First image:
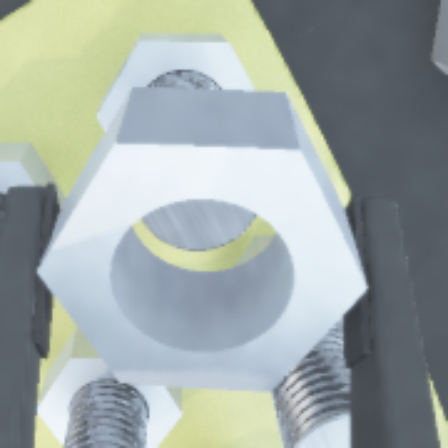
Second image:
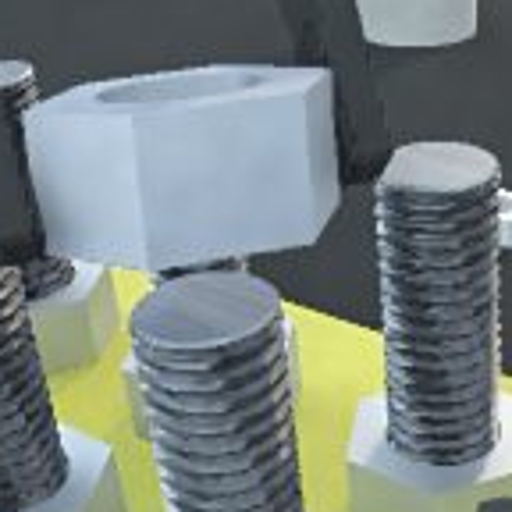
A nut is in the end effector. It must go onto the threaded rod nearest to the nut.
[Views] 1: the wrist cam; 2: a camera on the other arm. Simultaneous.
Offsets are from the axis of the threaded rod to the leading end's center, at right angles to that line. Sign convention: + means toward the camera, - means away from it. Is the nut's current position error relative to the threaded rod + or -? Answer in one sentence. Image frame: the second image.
The error is +.

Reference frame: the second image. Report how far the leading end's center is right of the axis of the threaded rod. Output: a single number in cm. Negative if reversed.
0.0

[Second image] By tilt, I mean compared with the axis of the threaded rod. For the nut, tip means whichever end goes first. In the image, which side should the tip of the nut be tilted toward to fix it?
Right

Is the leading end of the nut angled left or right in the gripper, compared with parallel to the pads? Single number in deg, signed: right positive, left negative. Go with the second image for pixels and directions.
-4.3

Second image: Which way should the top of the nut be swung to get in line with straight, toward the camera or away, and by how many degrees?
Toward the camera, 10.6°

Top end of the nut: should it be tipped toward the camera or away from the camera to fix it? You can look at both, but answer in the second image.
toward
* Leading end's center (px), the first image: [205, 205]
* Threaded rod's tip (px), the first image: [198, 191]
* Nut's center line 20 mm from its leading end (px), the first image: [202, 279]
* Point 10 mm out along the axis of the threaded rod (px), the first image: [202, 210]
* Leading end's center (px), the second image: [194, 226]
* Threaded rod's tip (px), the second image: [204, 305]
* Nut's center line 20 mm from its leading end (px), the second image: [181, 89]
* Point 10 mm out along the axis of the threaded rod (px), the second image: [195, 246]
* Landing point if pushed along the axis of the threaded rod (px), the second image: [207, 312]
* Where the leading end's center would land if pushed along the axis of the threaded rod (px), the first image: [199, 178]

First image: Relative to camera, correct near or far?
Far

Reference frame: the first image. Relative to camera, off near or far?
Near
